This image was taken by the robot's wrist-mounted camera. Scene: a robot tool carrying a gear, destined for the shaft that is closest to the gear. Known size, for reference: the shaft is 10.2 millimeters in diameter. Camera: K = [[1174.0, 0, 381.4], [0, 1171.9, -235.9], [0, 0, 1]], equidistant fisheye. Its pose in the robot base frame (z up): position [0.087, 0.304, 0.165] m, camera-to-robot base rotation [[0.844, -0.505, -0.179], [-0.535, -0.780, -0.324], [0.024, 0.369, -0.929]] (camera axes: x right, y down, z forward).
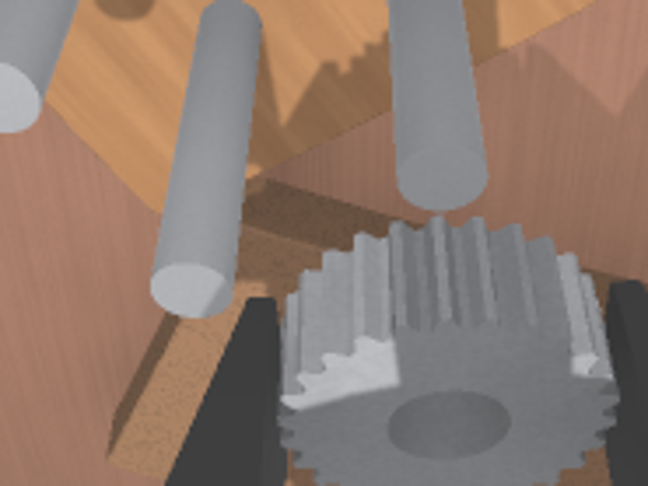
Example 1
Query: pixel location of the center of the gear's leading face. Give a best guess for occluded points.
(440, 325)
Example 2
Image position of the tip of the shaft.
(442, 178)
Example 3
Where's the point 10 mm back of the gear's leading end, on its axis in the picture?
(447, 405)
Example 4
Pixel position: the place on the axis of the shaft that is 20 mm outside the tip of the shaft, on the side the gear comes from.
(455, 309)
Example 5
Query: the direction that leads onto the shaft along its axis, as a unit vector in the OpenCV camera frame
[-0.02, -0.37, 0.93]
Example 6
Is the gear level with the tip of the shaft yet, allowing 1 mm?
No
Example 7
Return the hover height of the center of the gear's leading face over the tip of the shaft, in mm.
22.4
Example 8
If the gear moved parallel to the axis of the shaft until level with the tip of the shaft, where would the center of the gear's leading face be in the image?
(428, 177)
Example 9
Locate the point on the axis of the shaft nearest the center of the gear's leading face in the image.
(457, 327)
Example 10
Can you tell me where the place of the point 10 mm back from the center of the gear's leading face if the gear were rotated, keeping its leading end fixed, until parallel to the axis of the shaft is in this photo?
(447, 405)
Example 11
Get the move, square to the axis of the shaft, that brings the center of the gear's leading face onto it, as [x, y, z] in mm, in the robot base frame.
[1.2, -1.1, 0.0]
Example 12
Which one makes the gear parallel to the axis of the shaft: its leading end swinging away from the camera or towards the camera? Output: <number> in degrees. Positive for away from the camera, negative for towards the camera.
0
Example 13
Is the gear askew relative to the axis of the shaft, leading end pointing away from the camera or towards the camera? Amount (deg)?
0 degrees
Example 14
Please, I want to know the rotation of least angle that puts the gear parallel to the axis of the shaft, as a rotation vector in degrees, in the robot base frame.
[0, 0, 0]
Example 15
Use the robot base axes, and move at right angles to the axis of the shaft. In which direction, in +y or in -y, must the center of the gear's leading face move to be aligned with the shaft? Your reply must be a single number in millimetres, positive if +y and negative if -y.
-1.1
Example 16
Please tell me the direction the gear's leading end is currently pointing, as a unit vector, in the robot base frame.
[0.00, 0.00, -1.00]
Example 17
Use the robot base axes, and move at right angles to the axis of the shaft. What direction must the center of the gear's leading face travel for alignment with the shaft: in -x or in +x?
+x
